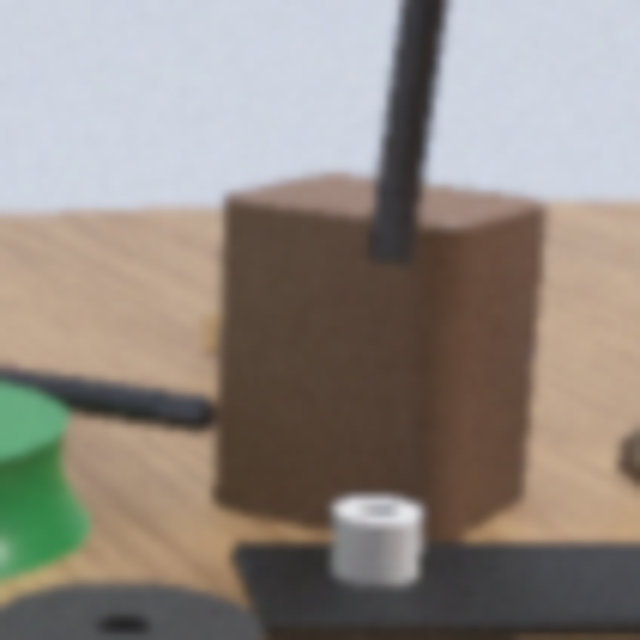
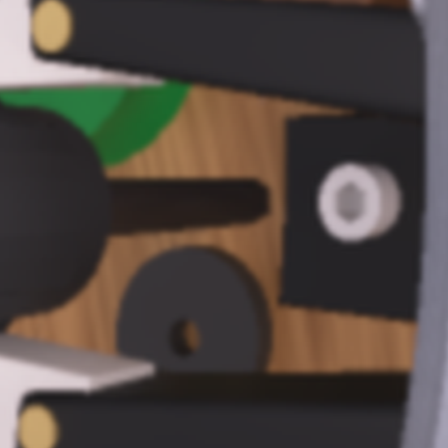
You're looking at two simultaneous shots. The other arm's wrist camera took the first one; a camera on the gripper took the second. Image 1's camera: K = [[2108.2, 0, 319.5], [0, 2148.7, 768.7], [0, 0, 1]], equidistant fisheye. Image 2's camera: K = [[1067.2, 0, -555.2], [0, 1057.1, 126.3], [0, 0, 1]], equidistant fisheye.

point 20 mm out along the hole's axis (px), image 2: [305, 208]
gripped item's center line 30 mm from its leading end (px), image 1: [415, 69]
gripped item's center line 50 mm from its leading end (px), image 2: [96, 208]
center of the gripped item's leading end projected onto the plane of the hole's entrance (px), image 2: [349, 190]
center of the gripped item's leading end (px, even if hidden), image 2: [255, 200]
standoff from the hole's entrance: 39.0 mm
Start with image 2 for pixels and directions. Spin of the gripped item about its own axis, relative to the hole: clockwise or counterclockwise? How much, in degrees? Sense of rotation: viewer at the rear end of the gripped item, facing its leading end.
Can't tell exactly from this view: probably between 16° clockwise and 14° counterclockwise. A closer look or another angle would help.
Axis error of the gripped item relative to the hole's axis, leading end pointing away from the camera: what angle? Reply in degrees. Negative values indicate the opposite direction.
5
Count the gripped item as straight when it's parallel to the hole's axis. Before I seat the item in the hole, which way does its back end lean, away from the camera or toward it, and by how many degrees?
Toward the camera, by 5 degrees.
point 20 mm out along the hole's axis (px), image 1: [385, 386]
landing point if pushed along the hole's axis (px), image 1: [374, 506]
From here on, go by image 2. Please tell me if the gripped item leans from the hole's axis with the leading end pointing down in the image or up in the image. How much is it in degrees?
down, 1°
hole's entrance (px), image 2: [350, 202]
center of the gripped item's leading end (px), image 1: [388, 262]
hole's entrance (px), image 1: [378, 510]
